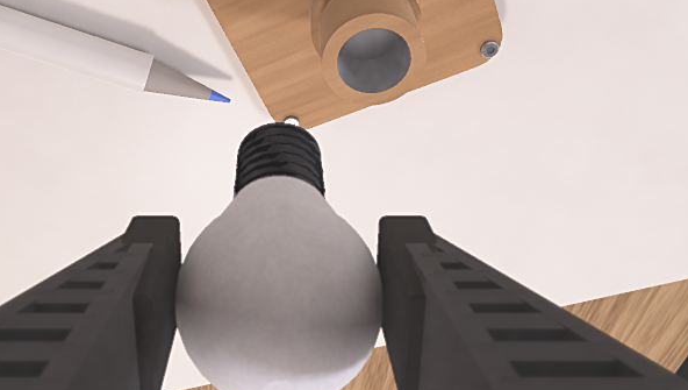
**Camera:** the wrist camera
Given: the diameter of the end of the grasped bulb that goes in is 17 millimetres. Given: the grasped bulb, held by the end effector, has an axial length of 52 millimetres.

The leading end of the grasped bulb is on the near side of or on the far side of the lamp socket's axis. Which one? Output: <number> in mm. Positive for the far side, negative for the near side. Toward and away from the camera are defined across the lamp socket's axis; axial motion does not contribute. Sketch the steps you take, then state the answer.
Leading end at [279, 155], lamp socket at [373, 61]
Gap along the axis ≈ 38.5 mm
Pushed straight in, it lands at [279, 59]
Its miss has a component of 14.4 px to the near side
Scale that way ≈ 3.62 px/mm
Offset = 14.4 / 3.62 = 4.0 mm
Answer: -4.0
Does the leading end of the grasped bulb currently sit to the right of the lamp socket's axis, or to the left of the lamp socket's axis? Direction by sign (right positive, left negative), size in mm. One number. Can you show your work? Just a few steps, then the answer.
Leading end at [279, 155], lamp socket at [373, 61]
Gap along the axis ≈ 38.5 mm
Pushed straight in, it lands at [279, 59]
Its miss has a component of 93.8 px left
Scale that way ≈ 4.12 px/mm
Offset = 93.8 / 4.12 = 22.8 mm
Answer: -22.8
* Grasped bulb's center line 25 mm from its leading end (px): [279, 245]
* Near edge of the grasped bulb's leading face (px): [273, 123]
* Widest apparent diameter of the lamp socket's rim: 75 px
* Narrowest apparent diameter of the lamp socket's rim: 64 px
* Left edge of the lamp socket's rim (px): [337, 66]
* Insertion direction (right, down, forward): [0.00, -0.61, 0.79]
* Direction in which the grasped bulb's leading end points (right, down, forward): [0.00, -0.61, 0.79]
